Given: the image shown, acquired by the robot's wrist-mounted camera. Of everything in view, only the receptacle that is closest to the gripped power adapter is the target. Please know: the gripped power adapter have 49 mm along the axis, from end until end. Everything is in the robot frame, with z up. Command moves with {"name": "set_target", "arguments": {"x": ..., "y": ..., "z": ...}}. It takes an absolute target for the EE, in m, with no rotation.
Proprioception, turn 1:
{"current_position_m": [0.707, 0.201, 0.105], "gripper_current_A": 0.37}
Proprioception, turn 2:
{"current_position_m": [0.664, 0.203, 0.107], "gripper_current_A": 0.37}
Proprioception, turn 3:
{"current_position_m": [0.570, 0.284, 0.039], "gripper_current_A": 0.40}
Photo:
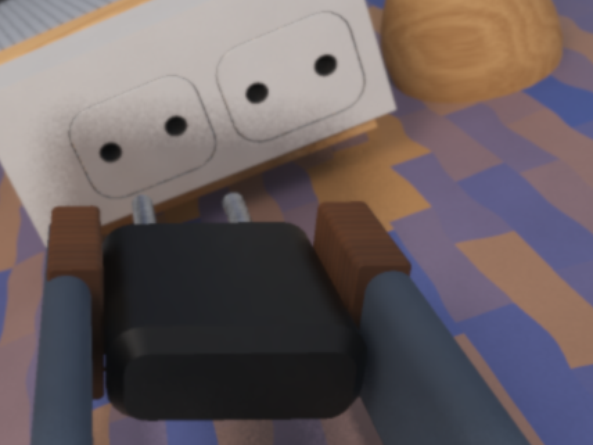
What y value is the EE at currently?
0.284 m
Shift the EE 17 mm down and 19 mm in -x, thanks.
{"name": "set_target", "arguments": {"x": 0.551, "y": 0.284, "z": 0.022}}
